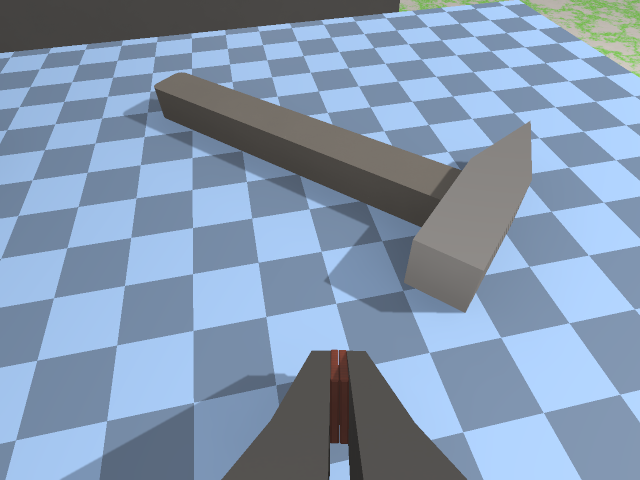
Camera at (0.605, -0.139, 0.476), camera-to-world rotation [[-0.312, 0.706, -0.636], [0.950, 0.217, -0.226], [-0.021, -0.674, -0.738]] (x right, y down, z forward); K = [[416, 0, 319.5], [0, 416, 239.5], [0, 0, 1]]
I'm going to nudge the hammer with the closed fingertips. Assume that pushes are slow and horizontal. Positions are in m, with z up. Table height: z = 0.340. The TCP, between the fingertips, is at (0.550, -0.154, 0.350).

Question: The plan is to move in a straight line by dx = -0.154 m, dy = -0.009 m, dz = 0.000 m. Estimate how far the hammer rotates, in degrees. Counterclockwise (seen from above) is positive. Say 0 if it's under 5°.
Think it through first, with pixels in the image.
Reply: The push goes from (338, 376) to (400, 118).
In the image, it goes mostly up.
The center of mass is at (453, 203). Projected to the push's height, it's at (452, 208).
The push's line passes left of the center of mass.
Pushing up, left of the center of mass, turns it clockwise.
Answer: -40

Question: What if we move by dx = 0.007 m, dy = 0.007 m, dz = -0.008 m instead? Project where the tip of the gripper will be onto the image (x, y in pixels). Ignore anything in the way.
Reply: (352, 412)

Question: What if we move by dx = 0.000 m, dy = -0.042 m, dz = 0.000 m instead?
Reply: (220, 340)

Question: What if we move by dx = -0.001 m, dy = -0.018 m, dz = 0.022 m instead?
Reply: (281, 321)

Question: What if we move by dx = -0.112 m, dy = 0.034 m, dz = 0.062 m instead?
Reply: (520, 43)
